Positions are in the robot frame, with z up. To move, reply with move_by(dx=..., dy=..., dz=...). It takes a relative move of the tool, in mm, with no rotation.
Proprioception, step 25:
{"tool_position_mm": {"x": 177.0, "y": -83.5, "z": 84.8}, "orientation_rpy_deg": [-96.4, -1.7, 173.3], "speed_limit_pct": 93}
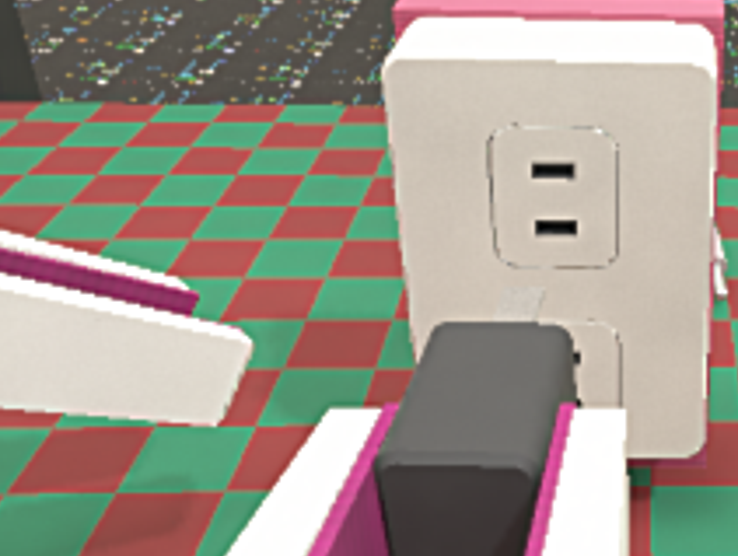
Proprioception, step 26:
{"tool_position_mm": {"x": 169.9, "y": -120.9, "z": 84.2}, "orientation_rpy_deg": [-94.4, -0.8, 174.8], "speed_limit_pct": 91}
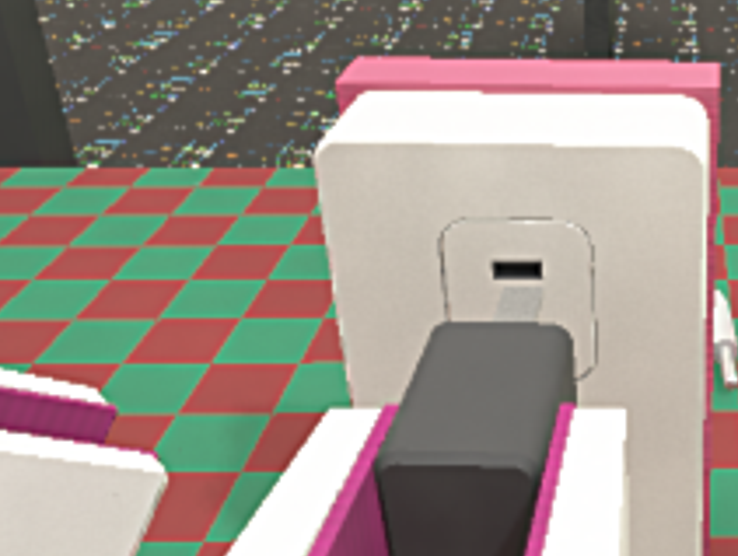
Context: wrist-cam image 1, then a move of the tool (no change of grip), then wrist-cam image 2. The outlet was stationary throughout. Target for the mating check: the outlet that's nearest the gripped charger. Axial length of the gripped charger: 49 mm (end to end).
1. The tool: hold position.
move_by(dx=0.0, dy=0.0, dz=0.0)
